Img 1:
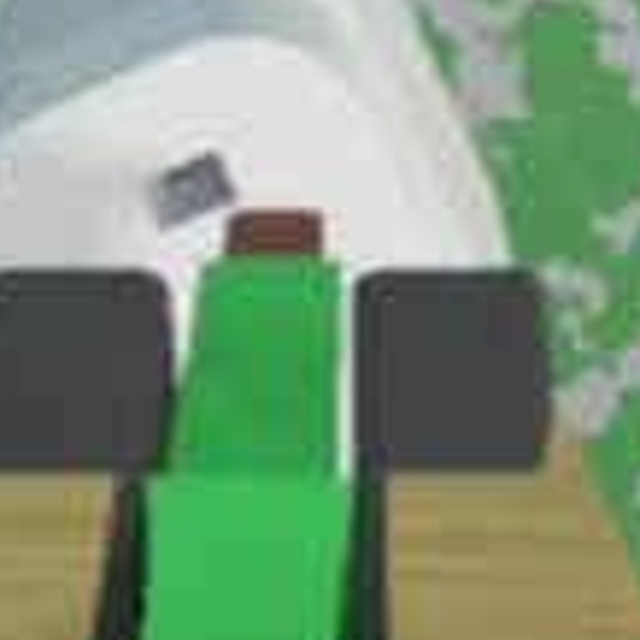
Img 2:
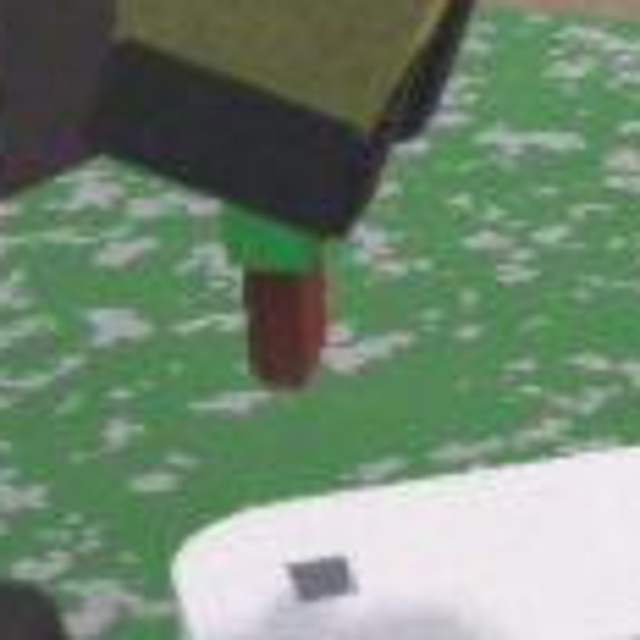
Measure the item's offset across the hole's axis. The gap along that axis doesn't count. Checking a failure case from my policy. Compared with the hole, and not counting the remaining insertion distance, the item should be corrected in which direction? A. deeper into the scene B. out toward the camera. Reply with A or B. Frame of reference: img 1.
A
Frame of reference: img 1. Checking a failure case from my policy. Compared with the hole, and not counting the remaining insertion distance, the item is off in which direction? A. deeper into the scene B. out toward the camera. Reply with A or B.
B
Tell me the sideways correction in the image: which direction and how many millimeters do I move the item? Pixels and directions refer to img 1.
Left, 6.2 mm
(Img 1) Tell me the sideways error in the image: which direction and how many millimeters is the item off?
Right, 6.2 mm
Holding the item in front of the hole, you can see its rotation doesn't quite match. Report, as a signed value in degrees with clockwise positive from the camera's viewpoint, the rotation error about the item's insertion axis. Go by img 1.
+24.9 degrees
